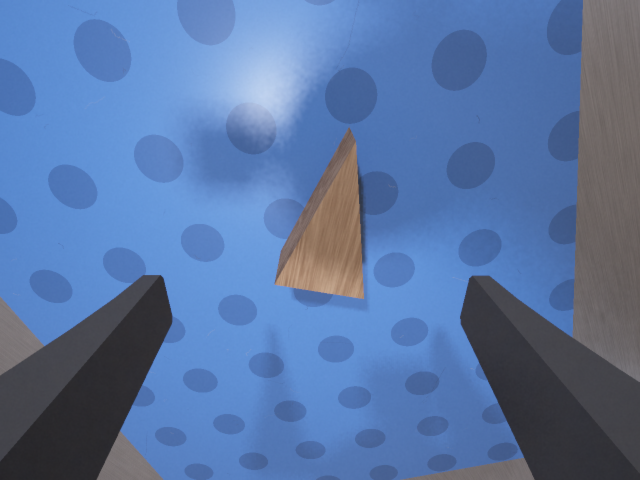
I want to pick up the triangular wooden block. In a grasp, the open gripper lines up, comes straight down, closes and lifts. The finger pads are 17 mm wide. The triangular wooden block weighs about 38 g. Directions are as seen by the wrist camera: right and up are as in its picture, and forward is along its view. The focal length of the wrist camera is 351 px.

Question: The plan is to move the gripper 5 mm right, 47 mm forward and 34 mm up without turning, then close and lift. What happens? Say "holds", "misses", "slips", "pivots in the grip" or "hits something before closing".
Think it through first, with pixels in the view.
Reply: Open fingertips: (229, 198) and (430, 199)
Their height above the table: 43 mm
Way in: clear.
Between the pads: nothing. They close 7 mm short of it.
Answer: misses

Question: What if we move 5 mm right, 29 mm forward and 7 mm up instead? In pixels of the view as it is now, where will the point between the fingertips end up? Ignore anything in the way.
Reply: (331, 265)

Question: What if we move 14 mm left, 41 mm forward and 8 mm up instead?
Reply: (282, 259)

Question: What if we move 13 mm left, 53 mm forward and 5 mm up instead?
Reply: (288, 266)

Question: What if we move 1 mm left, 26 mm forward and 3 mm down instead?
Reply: (314, 293)

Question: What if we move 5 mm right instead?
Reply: (333, 297)

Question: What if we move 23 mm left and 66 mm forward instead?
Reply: (268, 274)

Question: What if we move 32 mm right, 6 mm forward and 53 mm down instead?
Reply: (421, 469)

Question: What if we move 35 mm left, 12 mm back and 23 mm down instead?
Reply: (177, 395)
